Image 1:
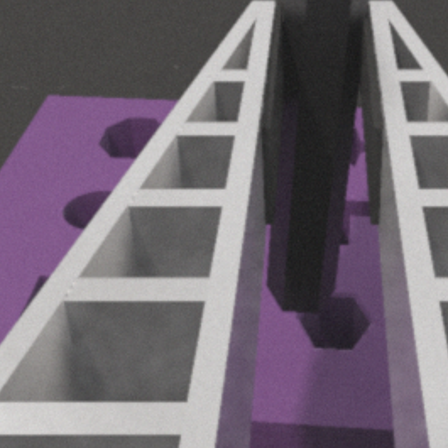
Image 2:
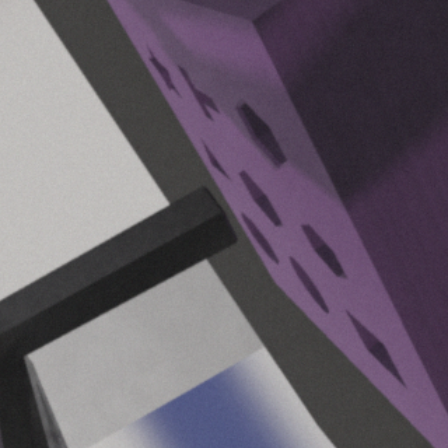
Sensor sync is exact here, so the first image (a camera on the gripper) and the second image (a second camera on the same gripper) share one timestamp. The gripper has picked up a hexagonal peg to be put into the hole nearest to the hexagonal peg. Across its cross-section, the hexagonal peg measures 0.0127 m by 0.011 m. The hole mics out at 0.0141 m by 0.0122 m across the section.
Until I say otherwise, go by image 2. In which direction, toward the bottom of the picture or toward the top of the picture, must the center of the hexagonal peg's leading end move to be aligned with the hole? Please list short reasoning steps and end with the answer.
Leading end at (220, 214), hole at (261, 134)
Gap along the axis ≈ 12.5 mm
Pushed straight in, it lands at (288, 171)
Its miss has a component of 45.3 px toward the bottom of the picture
Scale that way ≈ 6.03 px/mm
Offset = 45.3 / 6.03 = 7.5 mm
Answer: Up
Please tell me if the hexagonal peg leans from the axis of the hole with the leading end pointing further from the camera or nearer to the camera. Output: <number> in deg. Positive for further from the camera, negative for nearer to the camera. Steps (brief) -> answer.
If it were straight, the hexagonal peg would be seen about 84° from end-on
It's seen about 82° from end-on
Its tail end leans 84 - 82 = 2° nearer to the camera, so its leading end points further from the camera
Answer: 2
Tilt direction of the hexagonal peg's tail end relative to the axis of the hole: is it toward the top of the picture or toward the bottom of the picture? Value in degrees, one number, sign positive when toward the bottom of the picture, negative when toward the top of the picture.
-4
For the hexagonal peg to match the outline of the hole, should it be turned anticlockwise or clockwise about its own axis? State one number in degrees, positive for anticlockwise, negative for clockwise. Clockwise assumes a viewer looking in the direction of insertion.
-4
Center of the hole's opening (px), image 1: (335, 319)
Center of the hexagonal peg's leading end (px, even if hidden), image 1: (300, 289)
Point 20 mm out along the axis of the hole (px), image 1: (335, 244)
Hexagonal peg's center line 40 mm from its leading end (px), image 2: (18, 325)
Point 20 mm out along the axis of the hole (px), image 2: (157, 203)
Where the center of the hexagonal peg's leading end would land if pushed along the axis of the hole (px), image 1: (301, 336)
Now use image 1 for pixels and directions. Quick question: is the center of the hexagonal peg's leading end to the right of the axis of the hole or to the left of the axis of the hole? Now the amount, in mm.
Left, 6.5 mm
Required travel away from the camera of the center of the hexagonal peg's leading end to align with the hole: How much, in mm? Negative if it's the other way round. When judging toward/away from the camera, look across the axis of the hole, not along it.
3.7
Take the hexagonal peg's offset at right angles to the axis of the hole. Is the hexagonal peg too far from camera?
No
